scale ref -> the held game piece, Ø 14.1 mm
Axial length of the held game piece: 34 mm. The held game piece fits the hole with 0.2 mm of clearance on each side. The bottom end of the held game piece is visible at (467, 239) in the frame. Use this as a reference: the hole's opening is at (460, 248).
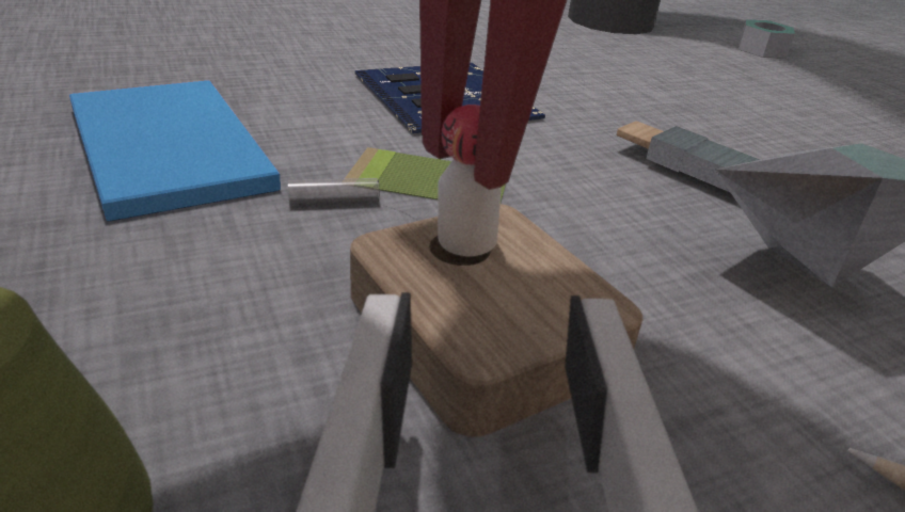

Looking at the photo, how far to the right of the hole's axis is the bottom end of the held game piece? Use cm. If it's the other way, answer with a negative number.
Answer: 0.16

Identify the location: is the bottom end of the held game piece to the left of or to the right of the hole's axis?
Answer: Right

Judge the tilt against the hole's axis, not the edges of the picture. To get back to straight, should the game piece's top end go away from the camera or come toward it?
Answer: Away

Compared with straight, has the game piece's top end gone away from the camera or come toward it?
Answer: Toward

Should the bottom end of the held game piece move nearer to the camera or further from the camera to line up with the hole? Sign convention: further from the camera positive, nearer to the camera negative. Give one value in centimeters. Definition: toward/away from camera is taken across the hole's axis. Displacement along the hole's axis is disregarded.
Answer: -0.29

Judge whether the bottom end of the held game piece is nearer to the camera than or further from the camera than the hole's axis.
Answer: Further

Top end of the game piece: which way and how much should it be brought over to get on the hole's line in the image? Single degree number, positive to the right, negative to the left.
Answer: 3°

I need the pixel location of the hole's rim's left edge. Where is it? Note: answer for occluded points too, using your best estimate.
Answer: (429, 244)

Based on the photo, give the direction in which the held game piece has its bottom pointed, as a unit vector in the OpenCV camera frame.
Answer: [-0.02, 0.78, 0.62]

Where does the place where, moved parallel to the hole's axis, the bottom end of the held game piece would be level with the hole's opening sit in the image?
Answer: (467, 242)

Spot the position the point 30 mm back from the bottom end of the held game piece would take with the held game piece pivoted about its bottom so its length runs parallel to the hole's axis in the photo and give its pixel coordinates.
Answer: (480, 120)
